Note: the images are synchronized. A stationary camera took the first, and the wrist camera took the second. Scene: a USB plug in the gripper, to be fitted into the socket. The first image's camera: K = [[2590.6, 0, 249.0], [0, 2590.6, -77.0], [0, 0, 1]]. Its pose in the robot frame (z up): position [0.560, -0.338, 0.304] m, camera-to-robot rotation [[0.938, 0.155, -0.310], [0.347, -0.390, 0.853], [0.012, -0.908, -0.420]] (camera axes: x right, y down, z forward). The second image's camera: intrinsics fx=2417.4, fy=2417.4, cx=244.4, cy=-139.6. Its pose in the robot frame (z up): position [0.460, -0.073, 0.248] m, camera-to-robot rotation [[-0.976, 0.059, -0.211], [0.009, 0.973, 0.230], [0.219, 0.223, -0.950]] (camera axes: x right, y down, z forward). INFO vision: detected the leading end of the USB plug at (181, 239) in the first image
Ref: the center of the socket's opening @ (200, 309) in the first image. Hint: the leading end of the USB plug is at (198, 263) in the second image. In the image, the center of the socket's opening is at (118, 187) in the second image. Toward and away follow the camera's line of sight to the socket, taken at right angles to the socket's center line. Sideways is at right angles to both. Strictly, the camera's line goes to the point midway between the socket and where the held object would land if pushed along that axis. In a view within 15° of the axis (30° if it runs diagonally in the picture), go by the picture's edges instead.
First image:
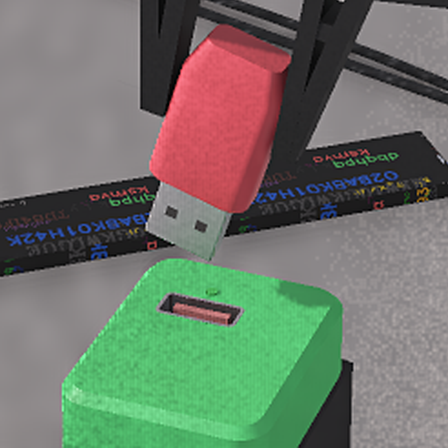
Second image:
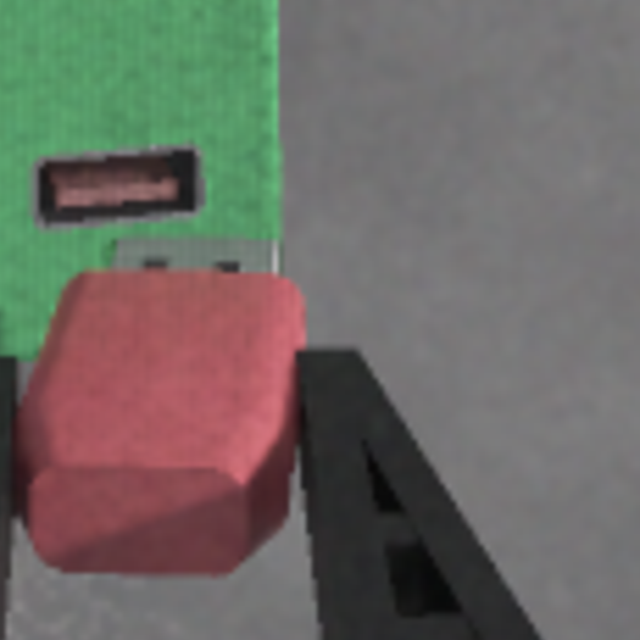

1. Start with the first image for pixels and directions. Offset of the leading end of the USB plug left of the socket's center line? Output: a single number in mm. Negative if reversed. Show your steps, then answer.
Tip at (181, 239), socket at (200, 309)
Gap along the axis ≈ 11.0 mm
Pushed straight in, it lands at (181, 297)
Its miss has a component of 18.4 px left
Scale that way ≈ 6.1 px/mm
Offset = 18.4 / 6.1 = 3.0 mm
Final answer: 3.0
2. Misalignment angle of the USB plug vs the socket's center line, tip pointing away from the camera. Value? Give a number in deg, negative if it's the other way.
6
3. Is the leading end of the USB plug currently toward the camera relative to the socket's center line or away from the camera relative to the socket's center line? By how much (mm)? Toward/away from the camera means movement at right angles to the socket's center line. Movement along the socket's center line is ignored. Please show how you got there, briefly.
The first image: tip at (181, 239), socket at (200, 309)
The second image: tip at (198, 263), socket at (118, 187)
Let g be the gap along the axis, d the offset away from the first image's camera, and s the offset to the right in the first image
s ≈ -3.0 mm
In the first image it looks 11.3 mm out along the axis: 0.84 g + 0.55 d = 11.3
In the second image it looks 7.8 mm out along the axis: 0.39 g + 0.92 d - 0.02 s = 7.8
Solving: g = 11.0 mm, d = 3.8 mm
Final answer: away, 3.8 mm
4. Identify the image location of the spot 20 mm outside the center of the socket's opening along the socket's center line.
(200, 204)
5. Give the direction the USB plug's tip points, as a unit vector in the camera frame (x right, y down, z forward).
[-0.28, 0.83, 0.49]
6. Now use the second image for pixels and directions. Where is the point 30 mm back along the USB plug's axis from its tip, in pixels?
(155, 450)
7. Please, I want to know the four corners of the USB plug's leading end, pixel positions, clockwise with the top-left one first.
(119, 234), (277, 237), (277, 292), (120, 289)
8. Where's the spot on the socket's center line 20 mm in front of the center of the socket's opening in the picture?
(165, 285)
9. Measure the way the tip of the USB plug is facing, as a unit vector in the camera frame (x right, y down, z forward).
[0.07, -0.24, 0.97]
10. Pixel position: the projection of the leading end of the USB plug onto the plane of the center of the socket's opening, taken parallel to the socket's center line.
(170, 211)
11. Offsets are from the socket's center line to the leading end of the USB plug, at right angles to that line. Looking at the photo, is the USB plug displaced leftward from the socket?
No
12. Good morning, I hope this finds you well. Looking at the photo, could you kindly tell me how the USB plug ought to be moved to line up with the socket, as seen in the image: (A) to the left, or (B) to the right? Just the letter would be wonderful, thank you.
A
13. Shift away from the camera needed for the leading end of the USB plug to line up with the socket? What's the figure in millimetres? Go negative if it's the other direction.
-3.9
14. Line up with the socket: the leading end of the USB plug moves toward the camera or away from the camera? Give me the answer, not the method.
toward
